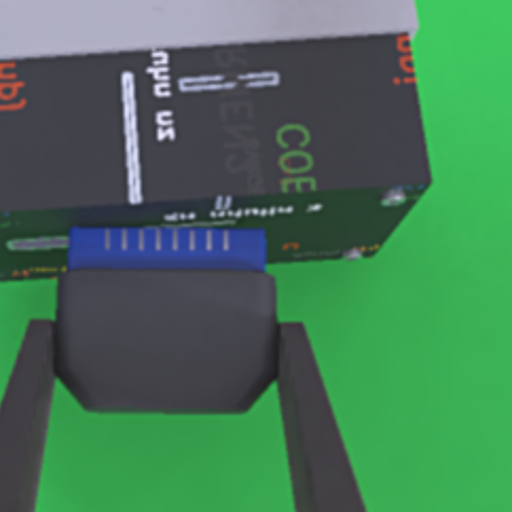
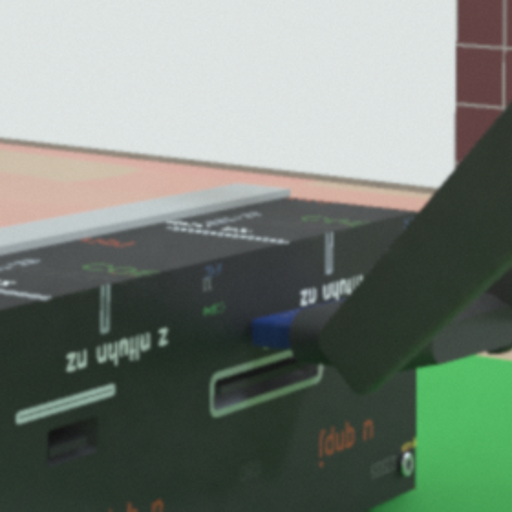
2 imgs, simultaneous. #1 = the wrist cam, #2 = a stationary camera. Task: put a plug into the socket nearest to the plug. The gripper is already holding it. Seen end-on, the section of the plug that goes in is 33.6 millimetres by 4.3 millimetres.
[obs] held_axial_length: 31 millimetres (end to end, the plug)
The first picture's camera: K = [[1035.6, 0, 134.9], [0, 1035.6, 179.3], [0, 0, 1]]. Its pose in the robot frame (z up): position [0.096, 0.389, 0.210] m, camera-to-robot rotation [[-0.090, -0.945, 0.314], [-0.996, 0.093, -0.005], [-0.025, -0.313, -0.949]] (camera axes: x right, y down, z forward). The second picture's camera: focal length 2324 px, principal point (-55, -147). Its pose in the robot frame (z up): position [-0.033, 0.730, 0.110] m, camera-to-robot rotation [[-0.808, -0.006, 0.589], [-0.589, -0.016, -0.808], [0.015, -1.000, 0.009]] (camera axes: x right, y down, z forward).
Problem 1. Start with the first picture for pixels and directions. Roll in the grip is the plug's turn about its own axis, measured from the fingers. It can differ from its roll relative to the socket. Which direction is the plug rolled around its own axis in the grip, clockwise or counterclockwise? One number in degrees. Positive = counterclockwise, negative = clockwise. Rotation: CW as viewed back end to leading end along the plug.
0
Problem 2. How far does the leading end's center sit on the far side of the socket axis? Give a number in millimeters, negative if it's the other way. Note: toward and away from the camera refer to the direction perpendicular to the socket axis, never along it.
-8.3
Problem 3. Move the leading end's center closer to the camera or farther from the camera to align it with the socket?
farther
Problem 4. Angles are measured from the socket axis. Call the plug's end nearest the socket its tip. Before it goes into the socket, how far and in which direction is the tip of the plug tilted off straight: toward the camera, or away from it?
3° away from the camera
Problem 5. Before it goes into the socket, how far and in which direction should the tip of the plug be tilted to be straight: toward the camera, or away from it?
3° toward the camera
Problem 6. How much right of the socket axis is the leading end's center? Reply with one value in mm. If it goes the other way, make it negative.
+10.6
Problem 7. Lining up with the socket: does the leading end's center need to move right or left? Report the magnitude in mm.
left, 10.6 mm
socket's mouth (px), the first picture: (107, 239)
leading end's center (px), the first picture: (166, 231)
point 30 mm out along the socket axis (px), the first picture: (116, 407)
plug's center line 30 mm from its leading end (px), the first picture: (165, 406)
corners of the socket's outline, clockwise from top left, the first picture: (11, 241), (202, 229), (201, 236), (14, 248)
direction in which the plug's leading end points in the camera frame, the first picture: [0.02, -0.93, 0.37]
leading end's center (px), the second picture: (309, 319)
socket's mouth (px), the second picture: (268, 378)
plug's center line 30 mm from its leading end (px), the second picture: (471, 334)
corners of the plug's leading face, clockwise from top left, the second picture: (250, 319), (363, 293), (364, 318), (251, 346)
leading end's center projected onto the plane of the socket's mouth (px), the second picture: (301, 318)
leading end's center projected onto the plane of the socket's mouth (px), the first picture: (166, 222)
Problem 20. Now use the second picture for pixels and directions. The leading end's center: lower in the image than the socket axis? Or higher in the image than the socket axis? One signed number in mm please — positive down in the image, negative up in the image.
-10.3
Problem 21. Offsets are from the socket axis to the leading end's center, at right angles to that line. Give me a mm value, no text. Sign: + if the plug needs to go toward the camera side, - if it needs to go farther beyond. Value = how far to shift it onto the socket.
8.6
